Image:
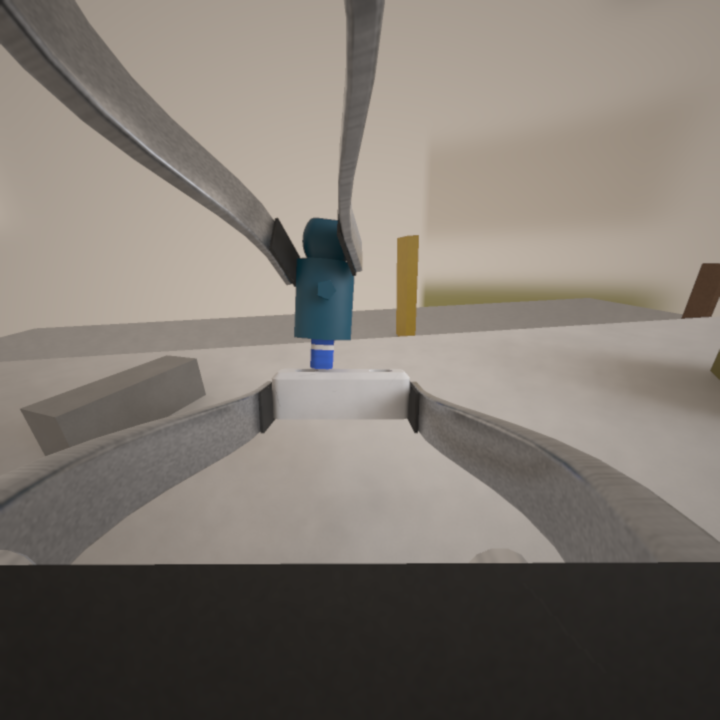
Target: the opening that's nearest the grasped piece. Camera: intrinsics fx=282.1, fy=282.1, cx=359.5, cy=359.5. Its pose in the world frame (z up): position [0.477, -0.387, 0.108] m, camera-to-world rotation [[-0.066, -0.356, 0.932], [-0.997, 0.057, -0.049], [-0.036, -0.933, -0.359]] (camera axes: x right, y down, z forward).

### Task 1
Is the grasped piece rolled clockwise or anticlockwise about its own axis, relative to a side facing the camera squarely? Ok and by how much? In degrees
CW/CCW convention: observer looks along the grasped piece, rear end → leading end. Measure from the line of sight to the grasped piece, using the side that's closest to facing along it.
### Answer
2° anticlockwise
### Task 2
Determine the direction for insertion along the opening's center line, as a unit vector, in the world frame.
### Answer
[-0.21, 0.05, -0.98]
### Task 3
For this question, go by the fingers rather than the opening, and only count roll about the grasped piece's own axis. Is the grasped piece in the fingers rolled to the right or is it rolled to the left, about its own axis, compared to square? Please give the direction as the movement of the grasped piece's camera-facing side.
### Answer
right
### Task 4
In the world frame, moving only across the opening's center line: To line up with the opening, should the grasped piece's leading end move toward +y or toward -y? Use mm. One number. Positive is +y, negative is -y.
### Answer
6.3
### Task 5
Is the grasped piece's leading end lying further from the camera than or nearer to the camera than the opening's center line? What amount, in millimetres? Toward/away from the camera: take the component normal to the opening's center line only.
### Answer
Can't tell exactly from this view: somewhere between 2.0 mm nearer and 8.0 mm further. A closer look or another angle would help.
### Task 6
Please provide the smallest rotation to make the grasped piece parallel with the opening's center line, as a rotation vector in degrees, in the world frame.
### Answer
[-4, -1, 1]
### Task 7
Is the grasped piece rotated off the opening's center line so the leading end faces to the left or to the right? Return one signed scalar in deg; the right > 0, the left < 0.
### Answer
-4
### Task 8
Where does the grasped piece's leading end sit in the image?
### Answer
[321, 367]
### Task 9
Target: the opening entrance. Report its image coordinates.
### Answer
[306, 370]
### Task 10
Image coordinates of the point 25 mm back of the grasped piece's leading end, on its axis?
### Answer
[324, 310]
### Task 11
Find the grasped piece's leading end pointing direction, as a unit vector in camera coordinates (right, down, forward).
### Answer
[-0.06, 0.99, 0.13]
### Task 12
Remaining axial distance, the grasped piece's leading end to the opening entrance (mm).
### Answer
0.9 mm
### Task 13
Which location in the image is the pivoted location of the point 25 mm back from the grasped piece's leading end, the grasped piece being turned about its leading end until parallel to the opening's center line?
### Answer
[320, 310]
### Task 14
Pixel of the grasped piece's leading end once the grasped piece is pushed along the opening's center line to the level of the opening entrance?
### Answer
[321, 370]
